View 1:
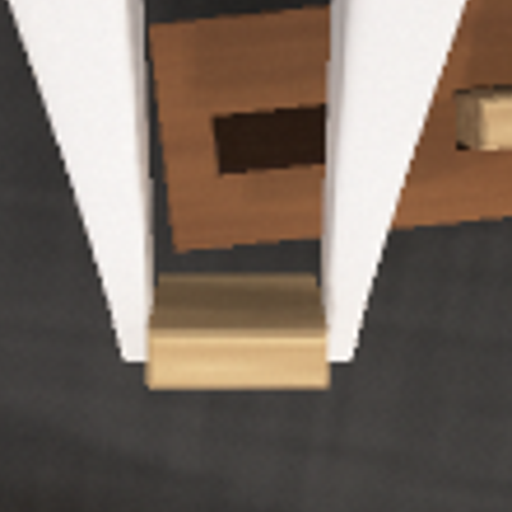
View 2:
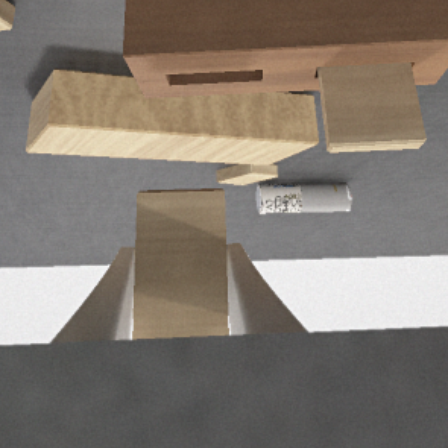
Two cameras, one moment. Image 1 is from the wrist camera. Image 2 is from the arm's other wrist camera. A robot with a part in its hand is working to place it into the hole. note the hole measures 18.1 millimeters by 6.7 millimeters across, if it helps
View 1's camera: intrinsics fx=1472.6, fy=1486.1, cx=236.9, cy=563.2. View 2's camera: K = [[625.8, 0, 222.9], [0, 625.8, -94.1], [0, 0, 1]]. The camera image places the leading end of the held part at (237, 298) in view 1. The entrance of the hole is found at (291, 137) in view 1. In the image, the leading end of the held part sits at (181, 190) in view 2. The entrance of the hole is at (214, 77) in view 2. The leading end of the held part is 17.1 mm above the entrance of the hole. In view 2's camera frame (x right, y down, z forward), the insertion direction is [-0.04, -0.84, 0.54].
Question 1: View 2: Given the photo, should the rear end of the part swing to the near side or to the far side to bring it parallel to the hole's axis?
near side
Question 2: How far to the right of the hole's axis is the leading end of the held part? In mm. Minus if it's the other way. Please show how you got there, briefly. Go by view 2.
Tip at (181, 190), hole at (214, 77)
Gap along the axis ≈ 17.1 mm
Pushed straight in, it lands at (181, 102)
Its miss has a component of 33.8 px left
Scale that way ≈ 5.01 px/mm
Offset = 33.8 / 5.01 = 6.7 mm
Answer: -6.7
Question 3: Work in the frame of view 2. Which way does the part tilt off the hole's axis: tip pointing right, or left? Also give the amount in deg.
0°
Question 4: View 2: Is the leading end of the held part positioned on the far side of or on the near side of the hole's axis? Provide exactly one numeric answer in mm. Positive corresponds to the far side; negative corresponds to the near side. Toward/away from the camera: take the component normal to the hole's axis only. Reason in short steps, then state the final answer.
Tip at (181, 190), hole at (214, 77)
Gap along the axis ≈ 17.1 mm
Pushed straight in, it lands at (181, 102)
Its miss has a component of 23.3 px to the far side
Scale that way ≈ 1.49 px/mm
Offset = 23.3 / 1.49 = 15.6 mm
Answer: 15.6
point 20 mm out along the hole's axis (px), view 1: (298, 148)
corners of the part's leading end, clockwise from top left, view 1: (164, 278), (309, 278), (309, 318), (165, 318)
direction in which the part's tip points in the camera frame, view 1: [0.00, -0.38, 0.92]
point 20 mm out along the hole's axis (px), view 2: (218, 192)
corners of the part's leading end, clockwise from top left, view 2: (140, 190), (221, 188), (220, 190), (141, 192)
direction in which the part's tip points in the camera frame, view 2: [-0.03, -0.87, 0.49]
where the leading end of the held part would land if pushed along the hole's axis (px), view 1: (236, 275)
